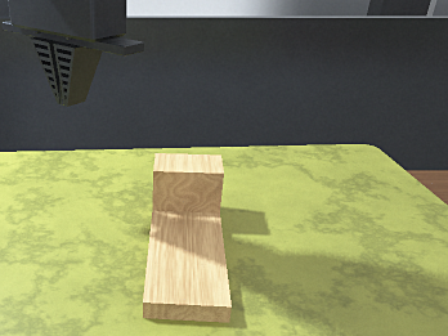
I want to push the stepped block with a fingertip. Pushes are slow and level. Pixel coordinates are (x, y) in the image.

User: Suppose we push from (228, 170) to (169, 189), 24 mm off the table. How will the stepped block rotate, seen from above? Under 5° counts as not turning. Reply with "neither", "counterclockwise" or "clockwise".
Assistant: counterclockwise
